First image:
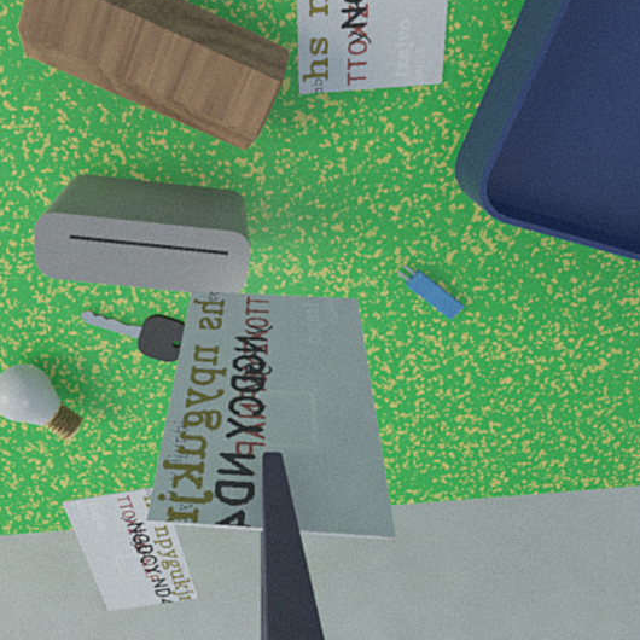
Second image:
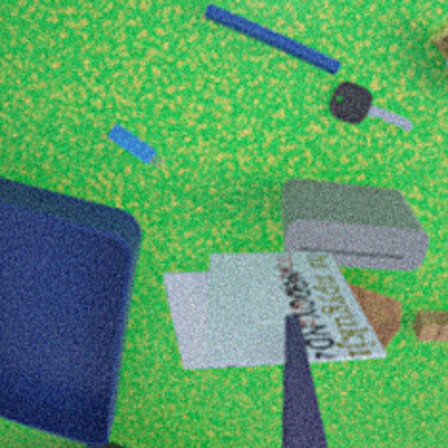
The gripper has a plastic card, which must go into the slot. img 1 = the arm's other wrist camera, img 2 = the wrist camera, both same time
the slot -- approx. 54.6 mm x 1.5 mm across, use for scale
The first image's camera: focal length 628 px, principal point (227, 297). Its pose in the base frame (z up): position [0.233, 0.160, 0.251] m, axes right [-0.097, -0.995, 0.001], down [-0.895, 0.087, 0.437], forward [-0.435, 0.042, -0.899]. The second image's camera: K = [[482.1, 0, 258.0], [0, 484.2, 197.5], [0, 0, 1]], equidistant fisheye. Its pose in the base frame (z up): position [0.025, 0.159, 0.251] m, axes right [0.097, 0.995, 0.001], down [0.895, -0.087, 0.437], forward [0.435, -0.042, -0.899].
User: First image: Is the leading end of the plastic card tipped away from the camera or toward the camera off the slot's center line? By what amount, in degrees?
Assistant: toward, 11°

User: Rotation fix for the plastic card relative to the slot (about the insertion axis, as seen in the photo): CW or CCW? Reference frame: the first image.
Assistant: CW

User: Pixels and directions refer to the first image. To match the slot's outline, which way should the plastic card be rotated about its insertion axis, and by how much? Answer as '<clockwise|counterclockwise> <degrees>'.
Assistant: clockwise 6

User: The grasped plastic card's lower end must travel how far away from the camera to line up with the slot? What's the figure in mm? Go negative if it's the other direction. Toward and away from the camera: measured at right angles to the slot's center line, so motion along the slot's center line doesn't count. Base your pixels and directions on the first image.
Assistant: -8.2

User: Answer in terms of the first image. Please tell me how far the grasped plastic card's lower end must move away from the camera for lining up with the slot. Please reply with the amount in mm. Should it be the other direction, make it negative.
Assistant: -8.2

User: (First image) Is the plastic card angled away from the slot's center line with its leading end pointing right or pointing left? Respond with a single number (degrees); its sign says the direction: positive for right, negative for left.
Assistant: 3

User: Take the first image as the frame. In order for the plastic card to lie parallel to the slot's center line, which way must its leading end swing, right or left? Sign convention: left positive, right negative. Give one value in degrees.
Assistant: 3
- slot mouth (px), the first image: (149, 245)
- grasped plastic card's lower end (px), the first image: (274, 295)
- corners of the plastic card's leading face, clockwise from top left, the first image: (195, 290), (353, 298), (352, 300), (196, 293)
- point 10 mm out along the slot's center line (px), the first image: (146, 256)
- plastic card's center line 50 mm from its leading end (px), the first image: (271, 408)
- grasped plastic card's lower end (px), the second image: (270, 253)
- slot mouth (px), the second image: (352, 253)
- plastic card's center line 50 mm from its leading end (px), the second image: (283, 305)
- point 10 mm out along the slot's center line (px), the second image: (356, 264)
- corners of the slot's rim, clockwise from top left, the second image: (301, 247), (402, 256), (401, 258), (300, 250)
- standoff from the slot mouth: 16.9 mm
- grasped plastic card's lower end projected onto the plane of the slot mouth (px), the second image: (269, 234)
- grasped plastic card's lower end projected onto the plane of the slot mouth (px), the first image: (270, 274)

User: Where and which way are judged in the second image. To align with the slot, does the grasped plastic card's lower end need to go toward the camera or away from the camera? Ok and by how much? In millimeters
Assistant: away, 19.6 mm

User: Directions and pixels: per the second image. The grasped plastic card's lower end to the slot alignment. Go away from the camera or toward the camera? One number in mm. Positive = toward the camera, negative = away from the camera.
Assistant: -19.6
